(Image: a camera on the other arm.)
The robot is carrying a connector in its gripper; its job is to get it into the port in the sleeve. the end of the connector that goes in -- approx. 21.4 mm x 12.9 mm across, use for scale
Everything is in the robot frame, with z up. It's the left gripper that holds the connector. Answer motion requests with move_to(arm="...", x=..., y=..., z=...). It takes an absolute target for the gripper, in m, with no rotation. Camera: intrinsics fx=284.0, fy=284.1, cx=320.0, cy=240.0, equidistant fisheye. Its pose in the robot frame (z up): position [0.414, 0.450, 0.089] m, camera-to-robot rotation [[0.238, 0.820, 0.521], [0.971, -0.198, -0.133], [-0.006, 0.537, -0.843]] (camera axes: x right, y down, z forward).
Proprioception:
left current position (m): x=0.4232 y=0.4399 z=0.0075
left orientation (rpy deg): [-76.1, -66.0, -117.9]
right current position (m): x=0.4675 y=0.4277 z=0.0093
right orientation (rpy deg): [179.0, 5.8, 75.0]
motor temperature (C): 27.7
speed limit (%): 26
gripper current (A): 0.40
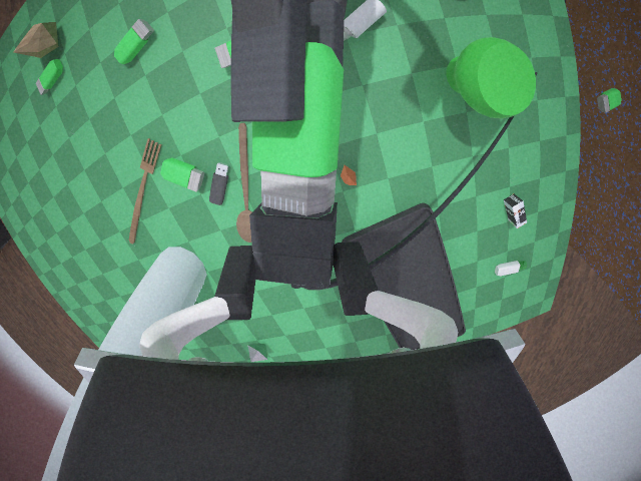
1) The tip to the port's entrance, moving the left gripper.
move_to(arm="left", x=0.4257, y=0.4396, z=0.0052)
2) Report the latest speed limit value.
26%
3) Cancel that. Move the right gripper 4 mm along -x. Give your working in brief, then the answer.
Now at x=0.4675 y=0.4277 z=0.0093
Move by x=-0.0040 y=0.0000 z=0.0000
x: 0.4675 - 0.0040 = 0.4635
y: 0.4277 + 0.0000 = 0.4277
z: 0.0093 + 0.0000 = 0.0093
Answer: move_to(arm="right", x=0.4635, y=0.4277, z=0.0093)
